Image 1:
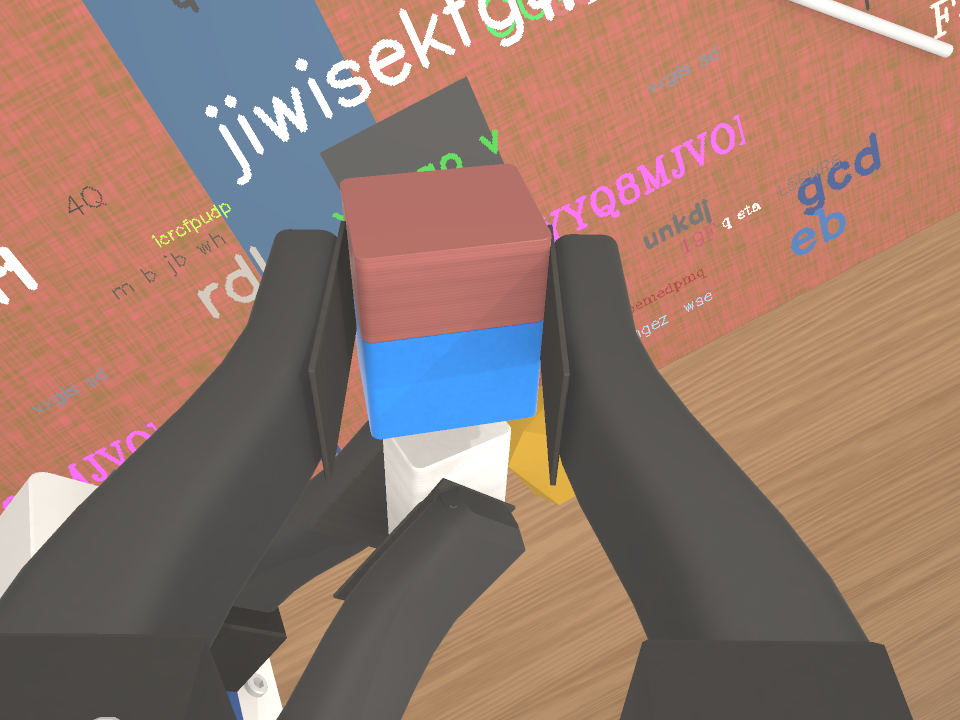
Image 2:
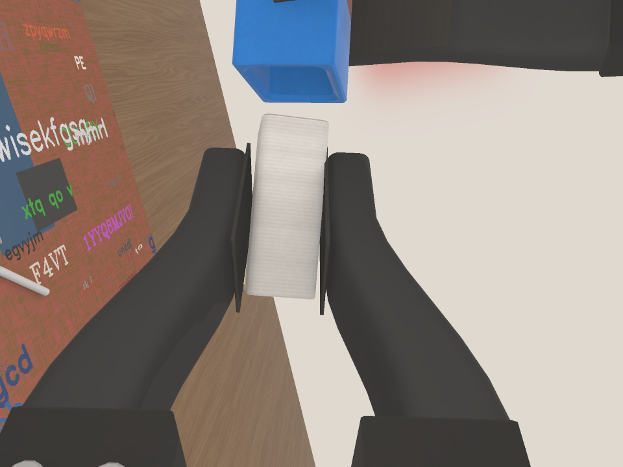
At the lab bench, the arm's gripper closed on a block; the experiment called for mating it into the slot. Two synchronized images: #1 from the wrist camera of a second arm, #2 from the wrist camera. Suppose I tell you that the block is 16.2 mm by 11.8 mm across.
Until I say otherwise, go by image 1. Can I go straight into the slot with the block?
No. Twist the block 18° counterclockwise, as seen from its rear end. Then guide it straight in.

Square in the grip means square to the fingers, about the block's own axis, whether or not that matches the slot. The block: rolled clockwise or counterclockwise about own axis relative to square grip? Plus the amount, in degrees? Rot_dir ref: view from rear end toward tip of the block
7° clockwise

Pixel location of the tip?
(446, 424)

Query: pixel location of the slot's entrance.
(444, 385)

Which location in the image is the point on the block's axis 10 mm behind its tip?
(445, 469)

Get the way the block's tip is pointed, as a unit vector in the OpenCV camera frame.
[0.04, -0.74, -0.67]

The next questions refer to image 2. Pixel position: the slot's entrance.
(294, 85)

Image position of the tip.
(291, 127)

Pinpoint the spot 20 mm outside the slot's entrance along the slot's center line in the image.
(287, 191)

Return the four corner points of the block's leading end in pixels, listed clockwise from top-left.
(262, 112), (330, 120), (315, 141), (257, 134)

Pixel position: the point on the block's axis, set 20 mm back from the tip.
(282, 234)

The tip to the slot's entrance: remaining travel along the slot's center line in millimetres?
7.9 mm

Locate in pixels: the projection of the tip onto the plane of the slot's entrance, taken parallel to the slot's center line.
(294, 86)

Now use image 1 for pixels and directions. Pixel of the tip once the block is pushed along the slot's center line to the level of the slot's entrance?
(446, 384)
